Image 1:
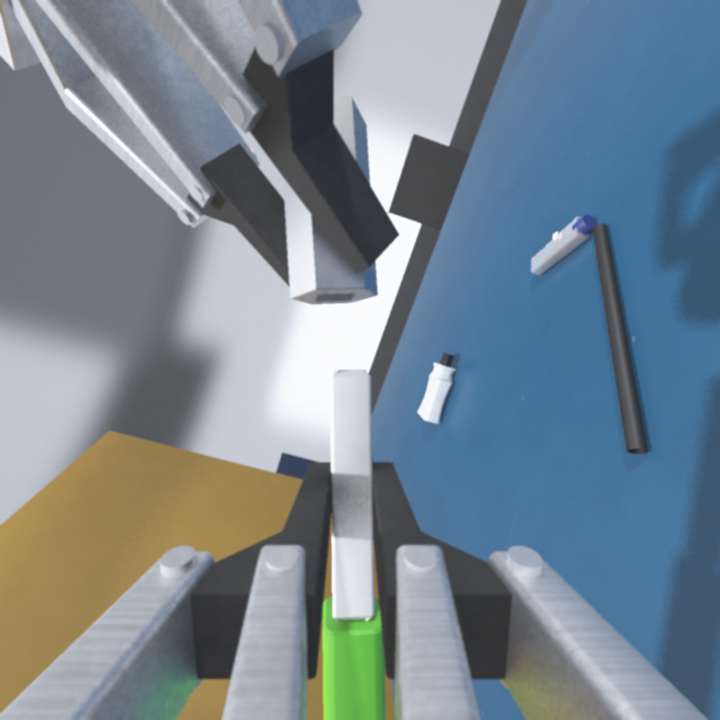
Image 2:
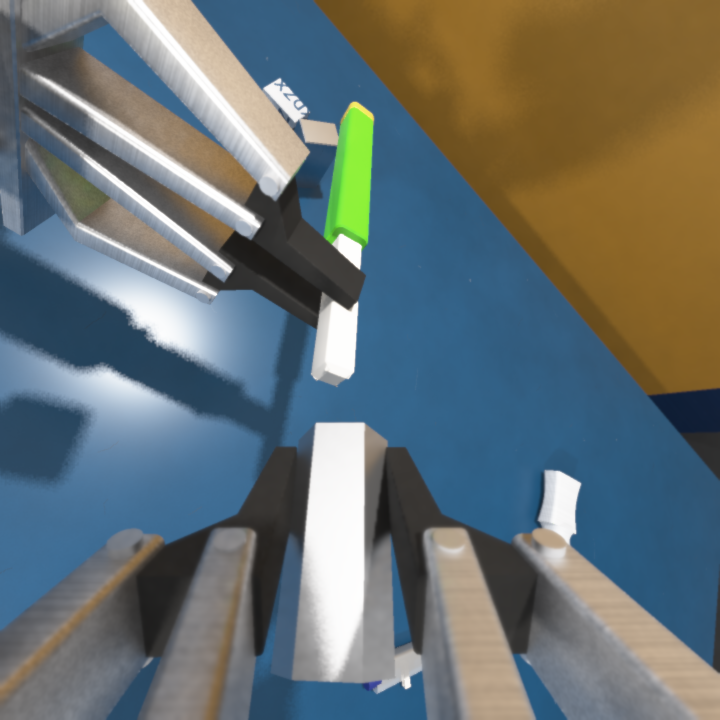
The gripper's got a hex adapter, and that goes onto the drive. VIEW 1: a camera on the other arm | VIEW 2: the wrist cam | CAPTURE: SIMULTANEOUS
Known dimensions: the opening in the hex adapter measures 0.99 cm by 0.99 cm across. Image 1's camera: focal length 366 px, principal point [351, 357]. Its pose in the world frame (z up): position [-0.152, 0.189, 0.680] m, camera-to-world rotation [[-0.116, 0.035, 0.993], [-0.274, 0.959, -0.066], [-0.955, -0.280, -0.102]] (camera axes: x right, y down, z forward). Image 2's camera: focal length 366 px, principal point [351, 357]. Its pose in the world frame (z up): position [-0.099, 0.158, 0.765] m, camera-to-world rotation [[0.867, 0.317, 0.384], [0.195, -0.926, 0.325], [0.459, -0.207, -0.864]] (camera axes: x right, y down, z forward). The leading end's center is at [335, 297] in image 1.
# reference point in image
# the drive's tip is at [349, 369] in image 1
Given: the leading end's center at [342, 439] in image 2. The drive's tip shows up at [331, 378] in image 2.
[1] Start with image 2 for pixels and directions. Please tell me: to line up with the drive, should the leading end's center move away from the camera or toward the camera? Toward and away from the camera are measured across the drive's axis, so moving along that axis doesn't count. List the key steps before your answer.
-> Image 2: leading end at [342, 439], drive at [331, 378]
Image 1: leading end at [335, 297], drive at [349, 369]
Let g be the gap along the axis, d the offset away from image 2's camera, and s the offset to the right in image 2
s ≈ 4.4 mm
In image 2 it looks 15.2 mm out along the axis: 0.86 g + 0.51 d - 0.01 s = 15.2
In image 1 it looks -3.4 mm across the axis (right is positive): 0.85 d - 0.53 s = -3.4
Solving: g = 18.5 mm, d = -1.3 mm
Answer: Away
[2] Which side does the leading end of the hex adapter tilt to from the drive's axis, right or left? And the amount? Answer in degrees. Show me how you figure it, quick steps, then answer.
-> Leading end at [342, 439]
30 mm back along its center line: [336, 574]
If it were straight, that would be at [333, 574]
The difference has a component of 3.4 px right
At about 4.77 px/mm, that's 3.4 / 4.77 = 0.7 mm
Its tail end leans asin(0.7 / 30) = 1° that way, so its leading end points left
Answer: Left, 1°
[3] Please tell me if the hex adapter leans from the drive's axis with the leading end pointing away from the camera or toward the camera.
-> Away
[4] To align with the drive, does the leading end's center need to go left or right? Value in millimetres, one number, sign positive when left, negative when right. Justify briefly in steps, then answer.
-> Leading end at [342, 439], drive at [331, 378]
Gap along the axis ≈ 18.4 mm
Pushed straight on, it lands at [347, 377]
Its miss has a component of 15.3 px right
Scale that way ≈ 3.49 px/mm
Offset = 15.3 / 3.49 = 4.4 mm
Answer: +4.4
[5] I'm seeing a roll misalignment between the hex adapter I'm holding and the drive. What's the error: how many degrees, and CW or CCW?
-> 6° CCW
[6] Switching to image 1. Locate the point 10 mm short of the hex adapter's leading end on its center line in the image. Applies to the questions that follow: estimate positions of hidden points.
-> [333, 259]
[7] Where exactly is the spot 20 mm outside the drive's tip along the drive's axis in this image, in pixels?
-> [348, 288]
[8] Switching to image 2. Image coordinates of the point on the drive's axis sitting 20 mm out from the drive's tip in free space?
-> [325, 445]
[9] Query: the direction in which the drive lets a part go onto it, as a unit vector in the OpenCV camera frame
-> [0.05, -0.83, 0.56]
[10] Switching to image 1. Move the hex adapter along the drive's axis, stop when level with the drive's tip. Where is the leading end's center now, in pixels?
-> [336, 369]
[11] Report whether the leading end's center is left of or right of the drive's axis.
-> Left
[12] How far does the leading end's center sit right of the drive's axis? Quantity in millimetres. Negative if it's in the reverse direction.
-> -3.4
